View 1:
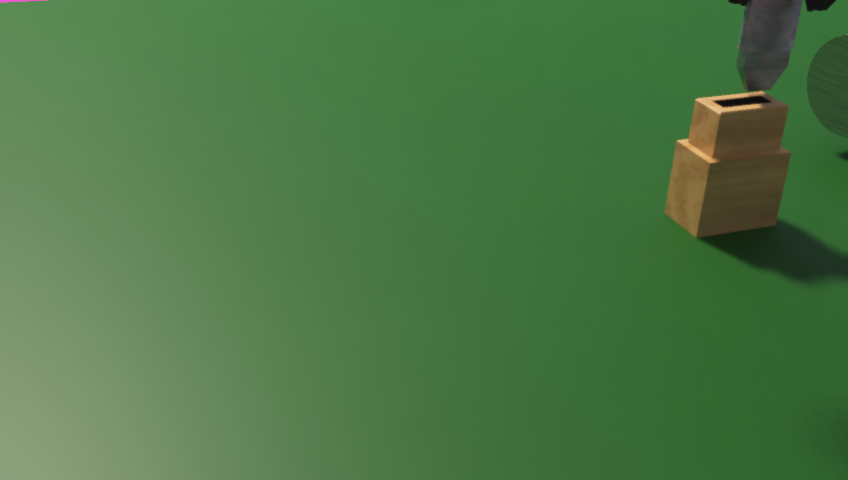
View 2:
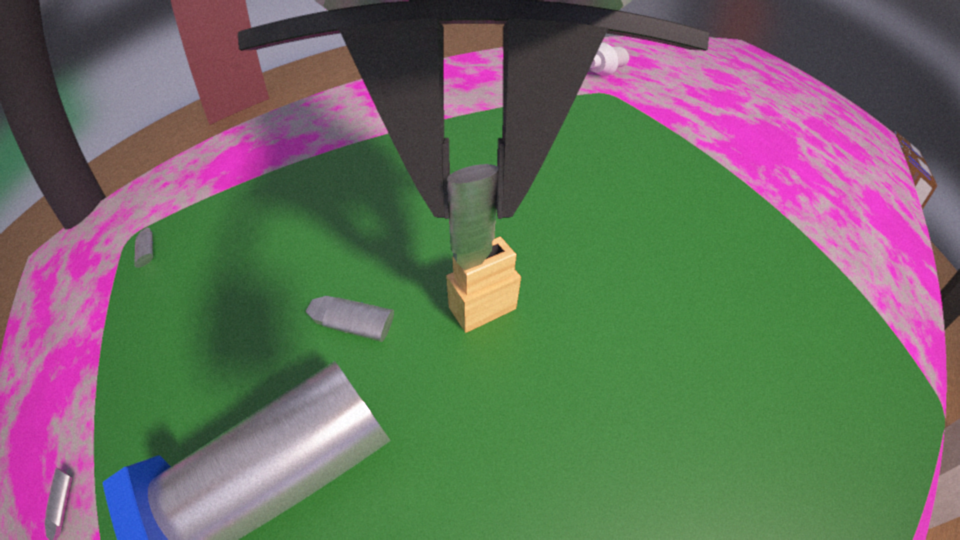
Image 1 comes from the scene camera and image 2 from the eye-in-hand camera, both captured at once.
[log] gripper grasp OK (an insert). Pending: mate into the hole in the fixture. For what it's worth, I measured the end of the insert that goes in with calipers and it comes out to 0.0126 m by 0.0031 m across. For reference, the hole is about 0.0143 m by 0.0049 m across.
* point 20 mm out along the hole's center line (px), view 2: (486, 209)
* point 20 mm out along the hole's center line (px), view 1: (758, 20)
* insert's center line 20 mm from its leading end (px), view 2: (472, 221)
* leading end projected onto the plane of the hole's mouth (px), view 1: (756, 93)
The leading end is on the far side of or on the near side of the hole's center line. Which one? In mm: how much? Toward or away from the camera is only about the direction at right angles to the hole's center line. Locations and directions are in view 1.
7 mm to the far side
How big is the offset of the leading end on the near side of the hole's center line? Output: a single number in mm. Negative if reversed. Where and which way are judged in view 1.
-7
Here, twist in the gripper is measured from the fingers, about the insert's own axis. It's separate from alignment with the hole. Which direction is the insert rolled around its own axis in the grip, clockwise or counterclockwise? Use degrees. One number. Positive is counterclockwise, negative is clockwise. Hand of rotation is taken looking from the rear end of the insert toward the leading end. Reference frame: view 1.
27
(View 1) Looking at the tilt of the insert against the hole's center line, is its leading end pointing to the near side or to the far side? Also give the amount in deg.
0°
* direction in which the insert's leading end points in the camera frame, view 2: [-0.01, 0.64, 0.76]
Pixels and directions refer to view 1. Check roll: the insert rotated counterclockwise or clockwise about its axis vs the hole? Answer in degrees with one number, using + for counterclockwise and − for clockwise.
-3
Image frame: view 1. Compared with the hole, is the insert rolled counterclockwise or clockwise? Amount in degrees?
3° clockwise
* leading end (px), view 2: (472, 265)
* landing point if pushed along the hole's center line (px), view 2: (472, 268)
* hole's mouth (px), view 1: (742, 101)
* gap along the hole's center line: 1 mm
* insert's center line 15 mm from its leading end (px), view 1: (768, 30)
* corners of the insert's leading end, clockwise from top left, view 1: (744, 89), (766, 87), (770, 89), (748, 91)
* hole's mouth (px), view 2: (484, 254)
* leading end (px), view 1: (757, 89)
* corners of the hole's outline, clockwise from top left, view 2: (463, 257), (498, 243), (505, 251), (469, 266)
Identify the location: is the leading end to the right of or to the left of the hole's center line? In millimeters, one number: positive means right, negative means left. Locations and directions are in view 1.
3
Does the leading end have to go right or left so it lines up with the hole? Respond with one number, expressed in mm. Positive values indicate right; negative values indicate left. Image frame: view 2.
4
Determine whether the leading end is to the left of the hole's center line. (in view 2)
yes
